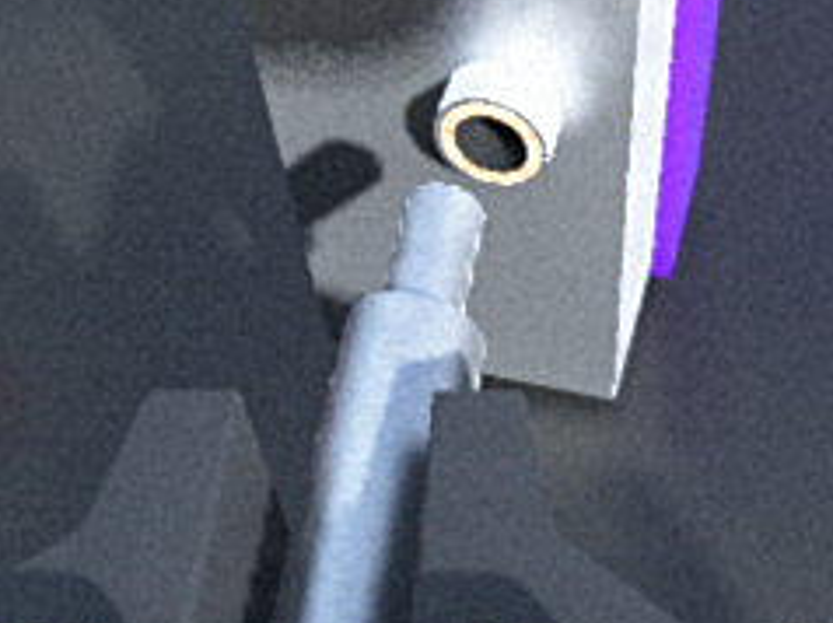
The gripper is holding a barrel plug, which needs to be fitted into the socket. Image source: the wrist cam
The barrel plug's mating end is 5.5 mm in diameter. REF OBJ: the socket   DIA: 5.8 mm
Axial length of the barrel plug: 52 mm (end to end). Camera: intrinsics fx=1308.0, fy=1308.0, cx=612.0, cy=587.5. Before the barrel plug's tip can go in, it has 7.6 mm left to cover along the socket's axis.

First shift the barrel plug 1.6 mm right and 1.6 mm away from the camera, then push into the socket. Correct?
No. Tilt the barrel plug's rear end 6° left and 2° toward the camera, pivoting on its leading end. Then make that move, and push it straight in.
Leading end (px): (447, 200)
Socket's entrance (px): (491, 144)
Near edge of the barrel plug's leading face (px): (452, 184)
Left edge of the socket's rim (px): (453, 129)
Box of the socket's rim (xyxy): [453, 114, 528, 173]
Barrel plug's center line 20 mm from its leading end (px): (390, 453)
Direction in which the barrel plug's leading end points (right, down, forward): [0.13, -0.92, 0.38]
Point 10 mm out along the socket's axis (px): (454, 248)
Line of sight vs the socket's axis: 48°
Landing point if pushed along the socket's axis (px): (475, 121)
